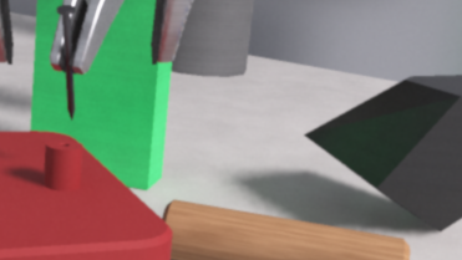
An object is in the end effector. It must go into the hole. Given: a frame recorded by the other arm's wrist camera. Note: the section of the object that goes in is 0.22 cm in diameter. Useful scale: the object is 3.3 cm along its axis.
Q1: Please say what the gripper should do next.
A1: Tilt the object's back end 6° right and 14° away from the camera, pivoting on its tip. Move the object 0.0017 m left and 0.0100 m towards the camera. Then push it straight in.
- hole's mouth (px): x=64, y=144
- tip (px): x=71, y=120
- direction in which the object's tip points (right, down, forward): [0.04, 0.90, 0.43]
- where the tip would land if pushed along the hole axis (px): x=71, y=135
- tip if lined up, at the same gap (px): x=65, y=128
